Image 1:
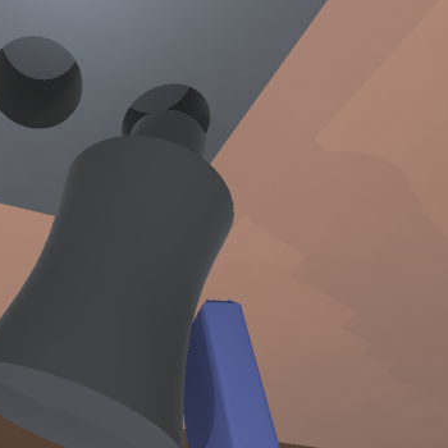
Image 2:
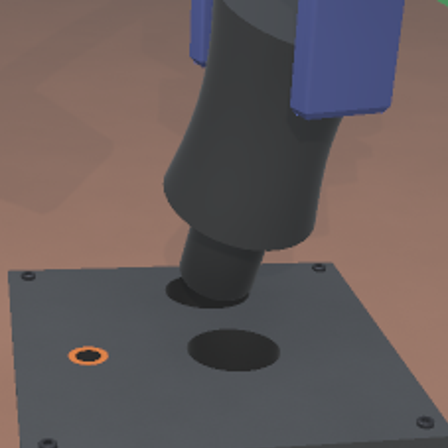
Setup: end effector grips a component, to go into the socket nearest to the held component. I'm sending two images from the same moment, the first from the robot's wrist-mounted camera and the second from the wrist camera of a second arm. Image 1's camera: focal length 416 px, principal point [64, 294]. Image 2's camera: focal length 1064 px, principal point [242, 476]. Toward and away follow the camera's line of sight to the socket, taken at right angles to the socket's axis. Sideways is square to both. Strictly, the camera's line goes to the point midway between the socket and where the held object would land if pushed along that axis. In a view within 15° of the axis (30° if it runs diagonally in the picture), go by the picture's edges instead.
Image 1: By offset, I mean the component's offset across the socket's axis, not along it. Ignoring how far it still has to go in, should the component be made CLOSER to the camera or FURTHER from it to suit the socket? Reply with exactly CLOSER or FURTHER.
CLOSER
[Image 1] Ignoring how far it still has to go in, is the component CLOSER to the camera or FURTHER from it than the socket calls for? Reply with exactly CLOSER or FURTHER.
FURTHER
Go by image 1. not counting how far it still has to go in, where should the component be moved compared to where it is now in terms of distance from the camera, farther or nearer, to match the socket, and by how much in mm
nearer, 3.1 mm
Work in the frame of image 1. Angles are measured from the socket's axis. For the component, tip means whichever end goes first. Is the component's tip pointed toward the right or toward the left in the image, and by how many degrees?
Toward the right, 19°
